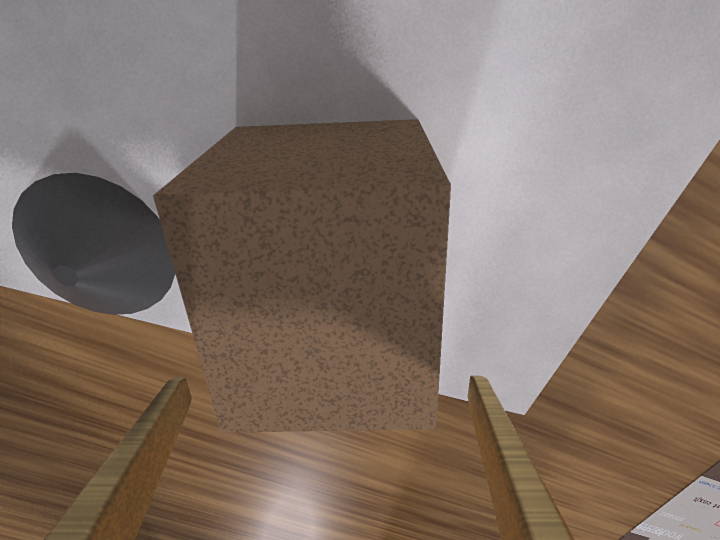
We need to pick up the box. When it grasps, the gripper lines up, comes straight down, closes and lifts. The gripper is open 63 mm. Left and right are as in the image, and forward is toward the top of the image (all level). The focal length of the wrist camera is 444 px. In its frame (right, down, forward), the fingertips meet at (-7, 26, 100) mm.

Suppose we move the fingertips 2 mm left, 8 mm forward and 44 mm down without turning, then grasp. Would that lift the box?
Yes

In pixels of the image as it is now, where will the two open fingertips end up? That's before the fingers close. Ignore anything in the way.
(226, 264) and (435, 261)
